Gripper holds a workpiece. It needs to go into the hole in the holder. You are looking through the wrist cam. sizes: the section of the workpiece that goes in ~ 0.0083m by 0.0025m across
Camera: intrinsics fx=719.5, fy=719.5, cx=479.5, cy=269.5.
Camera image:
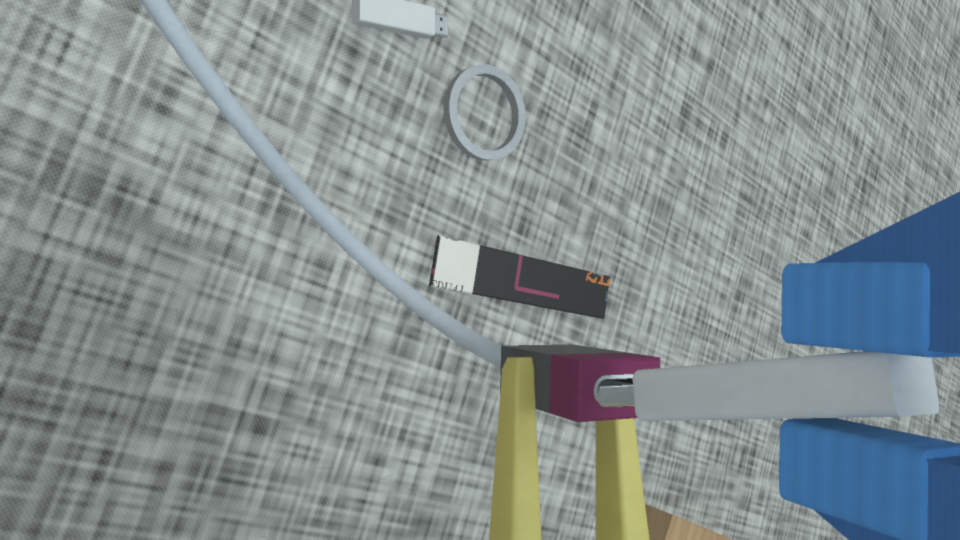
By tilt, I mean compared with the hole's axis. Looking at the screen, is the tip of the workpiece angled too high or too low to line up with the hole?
Too low
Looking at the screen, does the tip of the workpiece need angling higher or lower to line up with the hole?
Higher
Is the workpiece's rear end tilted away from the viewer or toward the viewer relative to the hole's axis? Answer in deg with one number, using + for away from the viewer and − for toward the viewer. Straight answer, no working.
11
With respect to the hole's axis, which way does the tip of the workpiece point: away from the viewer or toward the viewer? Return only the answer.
Toward
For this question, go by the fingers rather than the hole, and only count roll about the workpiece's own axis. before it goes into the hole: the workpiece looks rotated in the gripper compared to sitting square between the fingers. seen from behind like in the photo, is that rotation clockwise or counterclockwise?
clockwise
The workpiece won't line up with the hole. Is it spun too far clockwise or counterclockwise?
It's spun 2° too far clockwise.
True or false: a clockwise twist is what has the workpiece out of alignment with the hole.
True
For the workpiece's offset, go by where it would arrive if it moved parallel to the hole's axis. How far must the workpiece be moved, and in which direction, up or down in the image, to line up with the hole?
1.2 mm up
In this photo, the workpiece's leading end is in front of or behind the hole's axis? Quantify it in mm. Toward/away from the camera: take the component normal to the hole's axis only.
In front, 4.7 mm
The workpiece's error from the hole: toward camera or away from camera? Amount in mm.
Toward camera, 4.7 mm.
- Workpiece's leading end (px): (616, 397)
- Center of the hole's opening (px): (622, 389)
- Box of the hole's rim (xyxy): [597, 377, 646, 400]
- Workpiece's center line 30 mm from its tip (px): (839, 386)
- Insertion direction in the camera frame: [-0.44, 0.01, 0.90]
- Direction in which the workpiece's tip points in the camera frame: [-0.63, 0.17, 0.76]
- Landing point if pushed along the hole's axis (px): (594, 391)
